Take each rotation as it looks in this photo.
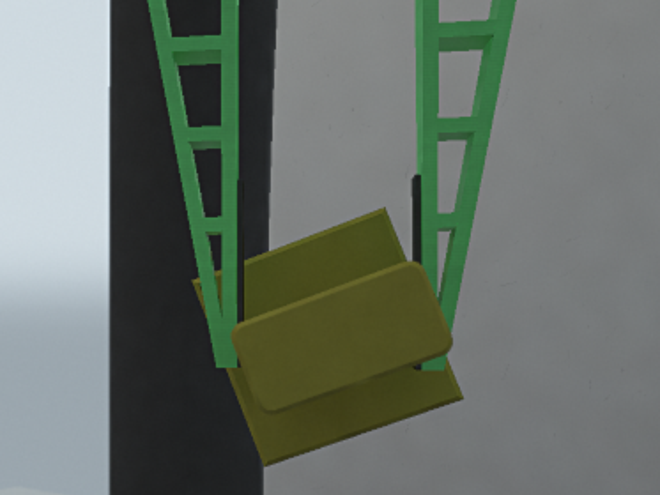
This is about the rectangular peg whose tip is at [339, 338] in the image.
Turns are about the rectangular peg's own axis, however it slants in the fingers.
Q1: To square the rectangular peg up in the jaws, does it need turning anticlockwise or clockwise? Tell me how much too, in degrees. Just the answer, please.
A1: clockwise, 20.9°
